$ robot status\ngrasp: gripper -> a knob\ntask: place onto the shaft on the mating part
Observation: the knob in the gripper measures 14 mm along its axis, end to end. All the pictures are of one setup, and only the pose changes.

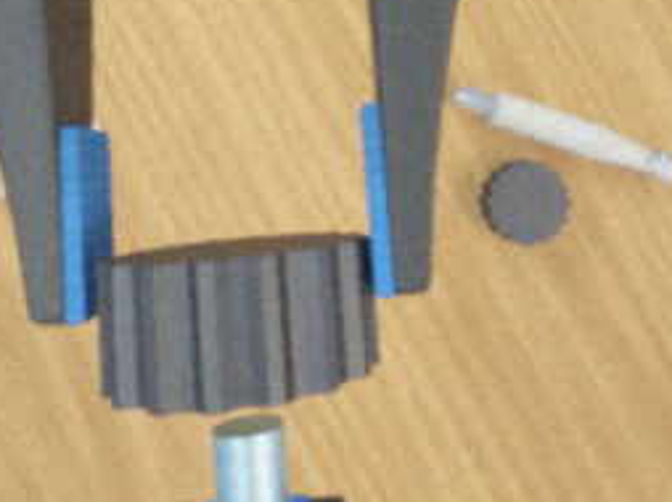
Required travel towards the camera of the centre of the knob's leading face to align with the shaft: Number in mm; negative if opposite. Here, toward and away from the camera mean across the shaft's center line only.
-0.1
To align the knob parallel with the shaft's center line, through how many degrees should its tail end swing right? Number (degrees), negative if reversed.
0
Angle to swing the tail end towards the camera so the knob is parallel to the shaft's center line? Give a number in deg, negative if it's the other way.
0
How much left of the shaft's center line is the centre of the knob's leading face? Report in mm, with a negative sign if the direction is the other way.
0.0
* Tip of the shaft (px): (248, 425)
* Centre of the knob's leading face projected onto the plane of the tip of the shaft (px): (248, 426)
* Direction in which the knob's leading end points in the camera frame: [0.08, 0.99, -0.11]

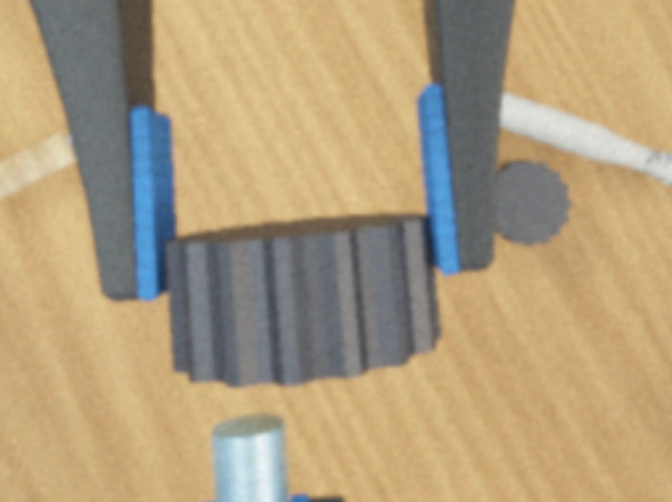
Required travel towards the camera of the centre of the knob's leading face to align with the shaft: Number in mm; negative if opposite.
0.7
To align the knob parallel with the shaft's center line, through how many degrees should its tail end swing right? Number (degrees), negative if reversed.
0
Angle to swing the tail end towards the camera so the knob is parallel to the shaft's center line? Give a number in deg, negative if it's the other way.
0
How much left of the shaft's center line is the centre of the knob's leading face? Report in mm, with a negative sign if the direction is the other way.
-7.4
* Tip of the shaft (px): (248, 425)
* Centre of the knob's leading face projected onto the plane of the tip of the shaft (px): (313, 415)
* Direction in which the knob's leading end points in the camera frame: [0.09, 0.99, -0.11]

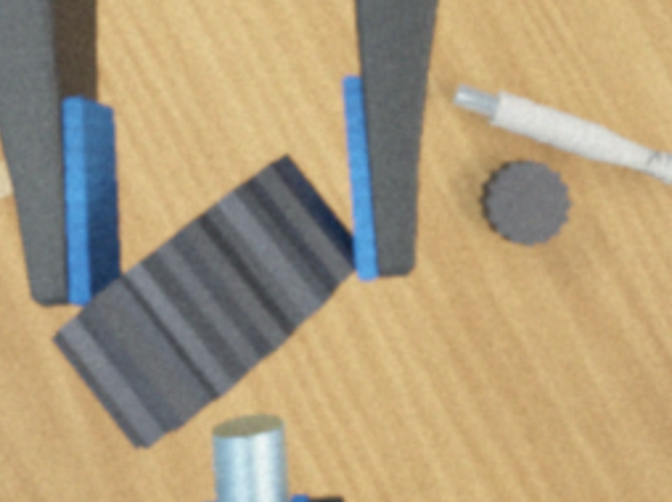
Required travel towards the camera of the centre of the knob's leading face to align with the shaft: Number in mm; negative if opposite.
-4.5
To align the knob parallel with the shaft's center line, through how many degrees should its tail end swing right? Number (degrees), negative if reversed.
34
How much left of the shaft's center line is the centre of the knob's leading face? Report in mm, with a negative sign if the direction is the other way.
-1.4
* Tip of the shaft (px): (248, 425)
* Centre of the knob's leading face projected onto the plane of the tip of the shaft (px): (262, 437)
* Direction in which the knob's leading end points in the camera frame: [0.63, 0.78, -0.05]
